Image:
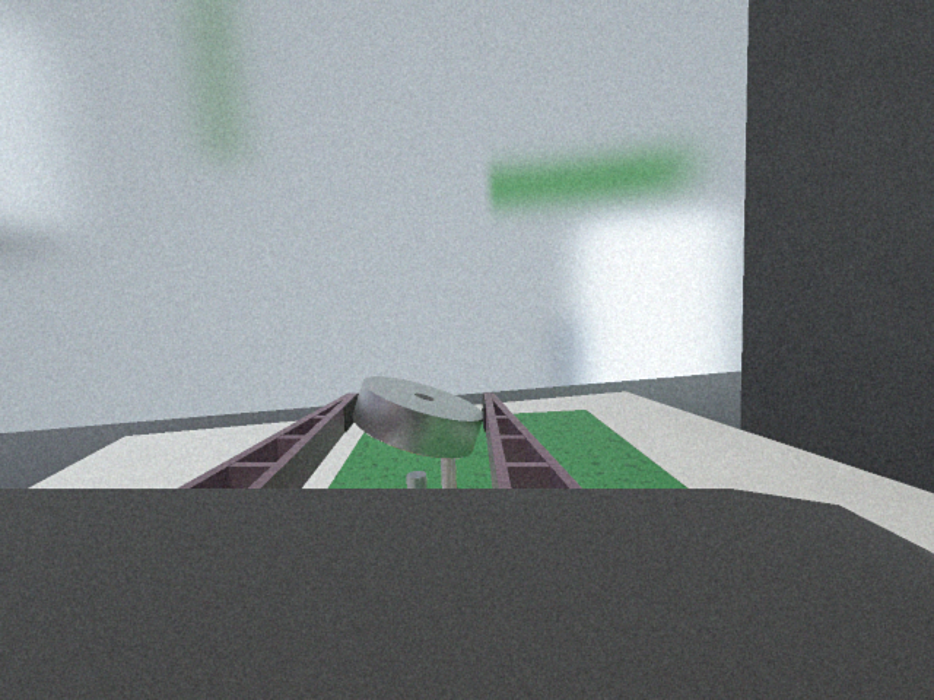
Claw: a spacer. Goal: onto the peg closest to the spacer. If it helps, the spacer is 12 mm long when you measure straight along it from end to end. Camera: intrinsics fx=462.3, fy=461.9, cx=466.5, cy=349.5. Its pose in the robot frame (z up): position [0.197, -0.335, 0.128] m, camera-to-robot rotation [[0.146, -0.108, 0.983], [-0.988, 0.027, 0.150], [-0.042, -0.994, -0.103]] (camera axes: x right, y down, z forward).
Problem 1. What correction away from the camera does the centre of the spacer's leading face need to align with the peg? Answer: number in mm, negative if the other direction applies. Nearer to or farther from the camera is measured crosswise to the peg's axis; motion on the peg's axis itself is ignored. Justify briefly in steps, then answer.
Bottom at (413, 431), peg at (416, 474)
Gap along the axis ≈ 15.1 mm
Pushed straight on, it lands at (416, 474)
Its miss has a component of 0.2 px closer to the camera
Scale that way ≈ 1.07 px/mm
Offset = 0.2 / 1.07 = 0.2 mm
=> 0.2
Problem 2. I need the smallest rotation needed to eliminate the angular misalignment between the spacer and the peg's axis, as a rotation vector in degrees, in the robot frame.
[-20, -3, 0]
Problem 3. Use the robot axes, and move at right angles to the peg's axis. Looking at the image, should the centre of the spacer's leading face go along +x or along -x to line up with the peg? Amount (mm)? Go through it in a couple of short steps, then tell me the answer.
Move right ≈ 0.0 mm, along [0.27, -0.96, 0.00]
Move farther from the camera ≈ 0.2 mm, along [0.96, 0.27, 0.00]
x: 0.0 × 0.27 + 0.2 × 0.96 = 0.2 mm
=> +x, 0.2 mm
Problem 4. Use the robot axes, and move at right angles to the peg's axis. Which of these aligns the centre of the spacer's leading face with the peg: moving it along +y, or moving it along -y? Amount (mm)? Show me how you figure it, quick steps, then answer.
Move right ≈ 0.0 mm, along [0.27, -0.96, 0.00]
Move farther from the camera ≈ 0.2 mm, along [0.96, 0.27, 0.00]
y: 0.0 × -0.96 + 0.2 × 0.27 = 0.1 mm
=> +y, 0.1 mm
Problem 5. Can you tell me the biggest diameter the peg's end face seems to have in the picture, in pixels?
20 px
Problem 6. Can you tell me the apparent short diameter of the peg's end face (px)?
7 px
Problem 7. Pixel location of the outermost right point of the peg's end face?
(426, 473)
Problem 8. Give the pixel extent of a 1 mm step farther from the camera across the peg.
1.1
